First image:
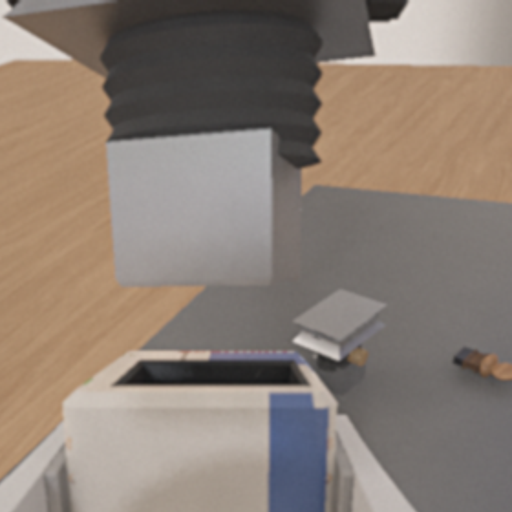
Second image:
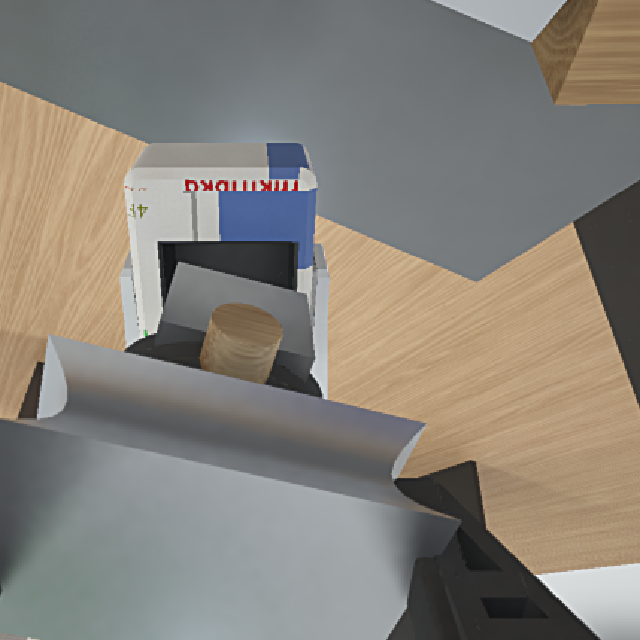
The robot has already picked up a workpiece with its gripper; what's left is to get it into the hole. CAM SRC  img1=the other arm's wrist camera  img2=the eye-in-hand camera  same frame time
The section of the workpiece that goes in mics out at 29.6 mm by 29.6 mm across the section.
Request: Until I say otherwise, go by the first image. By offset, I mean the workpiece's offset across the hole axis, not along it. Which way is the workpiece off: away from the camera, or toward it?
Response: away
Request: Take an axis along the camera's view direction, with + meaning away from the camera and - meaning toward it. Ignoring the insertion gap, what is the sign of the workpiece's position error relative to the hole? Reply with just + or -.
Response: +
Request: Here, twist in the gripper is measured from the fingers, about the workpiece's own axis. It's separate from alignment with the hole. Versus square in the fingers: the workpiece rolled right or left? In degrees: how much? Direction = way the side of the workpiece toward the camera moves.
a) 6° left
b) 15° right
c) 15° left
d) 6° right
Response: c
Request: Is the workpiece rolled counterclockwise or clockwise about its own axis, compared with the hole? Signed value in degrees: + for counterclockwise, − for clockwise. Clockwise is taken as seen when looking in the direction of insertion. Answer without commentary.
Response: -15
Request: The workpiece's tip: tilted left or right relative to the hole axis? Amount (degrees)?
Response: 1° right
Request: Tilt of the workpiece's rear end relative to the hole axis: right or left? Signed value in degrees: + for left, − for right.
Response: 1
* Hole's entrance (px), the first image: (214, 371)
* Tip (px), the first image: (215, 283)
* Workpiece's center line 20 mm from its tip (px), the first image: (212, 177)
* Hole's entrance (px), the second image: (229, 302)
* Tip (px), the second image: (227, 328)
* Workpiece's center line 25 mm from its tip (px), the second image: (219, 400)
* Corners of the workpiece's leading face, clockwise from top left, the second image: (181, 262), (302, 292), (268, 387), (157, 361)
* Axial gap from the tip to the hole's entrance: 17.2 mm
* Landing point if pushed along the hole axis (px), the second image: (230, 291)
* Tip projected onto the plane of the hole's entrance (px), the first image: (216, 368)
